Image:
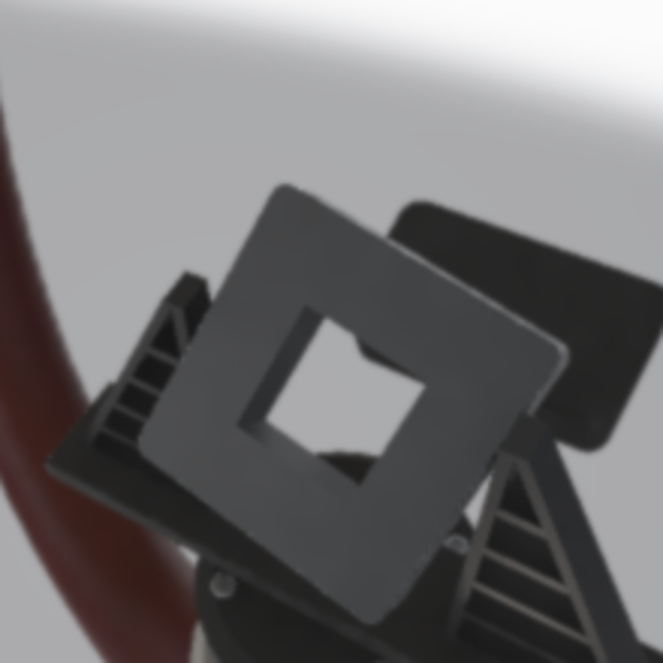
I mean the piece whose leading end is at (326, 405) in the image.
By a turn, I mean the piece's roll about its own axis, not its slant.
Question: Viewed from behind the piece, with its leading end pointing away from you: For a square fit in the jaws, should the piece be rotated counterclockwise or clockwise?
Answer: Clockwise
